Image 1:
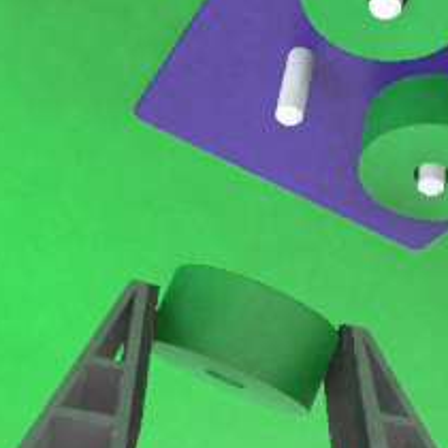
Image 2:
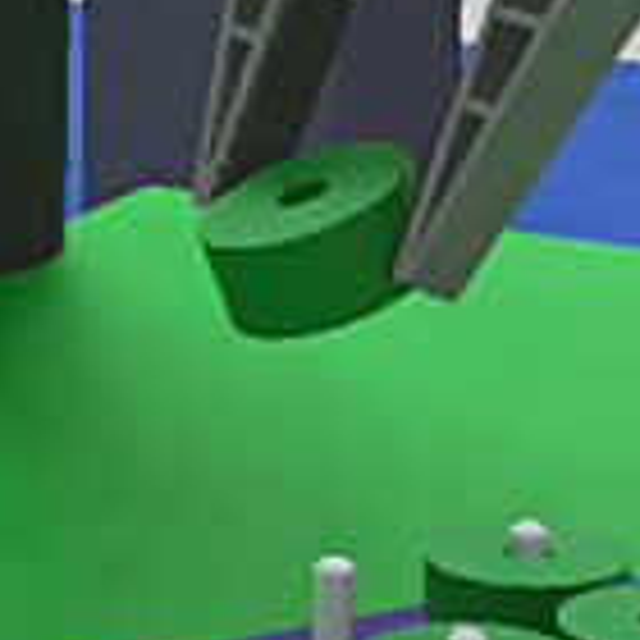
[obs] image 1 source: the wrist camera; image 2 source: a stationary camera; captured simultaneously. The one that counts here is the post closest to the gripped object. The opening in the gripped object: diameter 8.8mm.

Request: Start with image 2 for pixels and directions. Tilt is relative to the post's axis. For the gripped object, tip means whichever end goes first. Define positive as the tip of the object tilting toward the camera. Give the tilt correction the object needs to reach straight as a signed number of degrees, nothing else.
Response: 8.5

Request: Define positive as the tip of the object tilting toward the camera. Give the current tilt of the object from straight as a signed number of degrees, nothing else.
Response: -8.5

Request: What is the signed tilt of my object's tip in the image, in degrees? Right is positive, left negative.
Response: 20.1°

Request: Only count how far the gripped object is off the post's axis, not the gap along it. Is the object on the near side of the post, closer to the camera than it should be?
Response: Yes

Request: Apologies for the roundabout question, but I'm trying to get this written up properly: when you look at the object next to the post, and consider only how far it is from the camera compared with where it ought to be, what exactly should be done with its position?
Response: Move it farther from the camera
